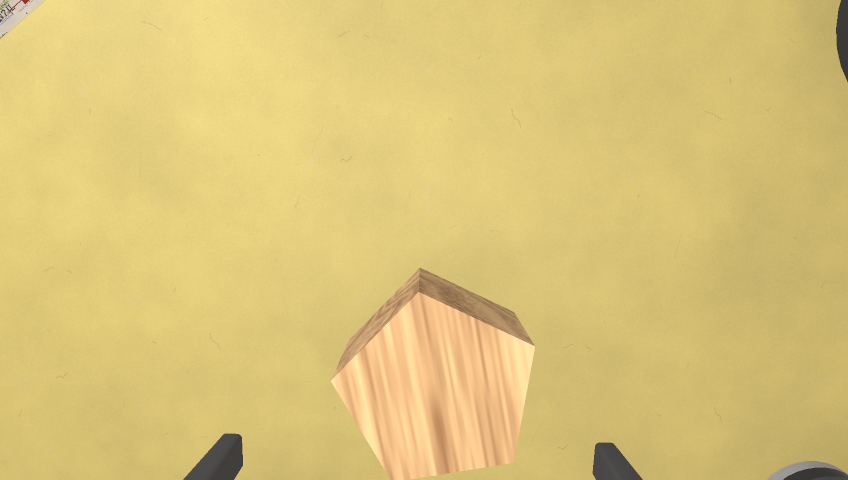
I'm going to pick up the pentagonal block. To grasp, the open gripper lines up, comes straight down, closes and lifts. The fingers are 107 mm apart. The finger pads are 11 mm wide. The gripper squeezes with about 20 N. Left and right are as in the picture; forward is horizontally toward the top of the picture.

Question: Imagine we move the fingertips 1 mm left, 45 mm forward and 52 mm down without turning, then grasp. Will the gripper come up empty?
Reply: Yes.

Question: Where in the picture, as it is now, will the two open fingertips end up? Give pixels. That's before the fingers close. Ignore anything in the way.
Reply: (283, 268) and (549, 274)

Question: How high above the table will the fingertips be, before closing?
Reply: 23 mm

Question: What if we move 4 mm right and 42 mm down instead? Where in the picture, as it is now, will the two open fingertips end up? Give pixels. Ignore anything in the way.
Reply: (295, 384) and (565, 391)

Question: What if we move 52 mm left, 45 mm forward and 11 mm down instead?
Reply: (80, 297) and (423, 306)

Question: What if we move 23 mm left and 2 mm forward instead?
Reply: (168, 445) and (519, 454)
